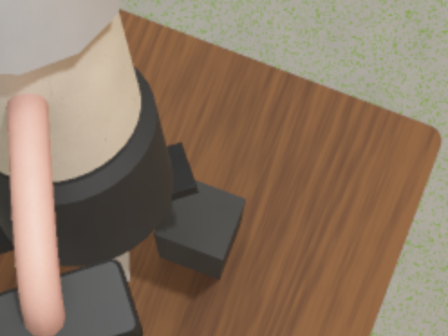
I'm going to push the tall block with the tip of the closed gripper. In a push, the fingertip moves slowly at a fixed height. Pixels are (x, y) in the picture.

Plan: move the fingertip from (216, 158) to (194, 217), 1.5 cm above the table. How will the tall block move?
It slides, and turns counterclockwise by about 20° (seen from above).
